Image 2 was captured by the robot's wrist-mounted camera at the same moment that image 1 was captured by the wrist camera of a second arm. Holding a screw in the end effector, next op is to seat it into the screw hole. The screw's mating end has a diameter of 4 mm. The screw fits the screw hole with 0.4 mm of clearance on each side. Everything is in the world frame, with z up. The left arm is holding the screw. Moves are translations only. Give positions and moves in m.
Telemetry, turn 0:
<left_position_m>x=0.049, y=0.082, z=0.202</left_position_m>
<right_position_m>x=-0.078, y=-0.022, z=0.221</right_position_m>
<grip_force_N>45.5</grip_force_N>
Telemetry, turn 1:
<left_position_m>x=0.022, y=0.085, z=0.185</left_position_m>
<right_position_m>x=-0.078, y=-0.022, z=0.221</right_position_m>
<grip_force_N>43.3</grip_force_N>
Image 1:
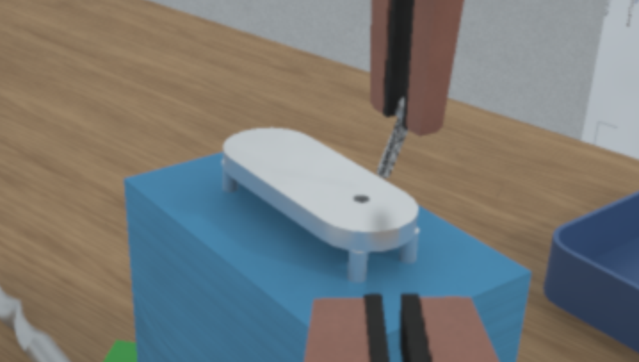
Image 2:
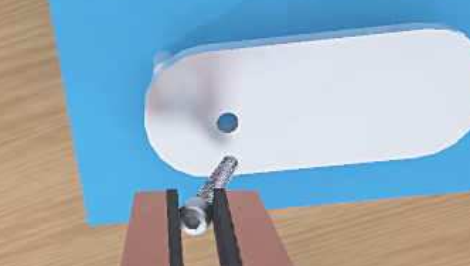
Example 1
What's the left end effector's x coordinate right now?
0.022
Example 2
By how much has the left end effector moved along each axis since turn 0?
x=-0.027, y=0.003, z=-0.017
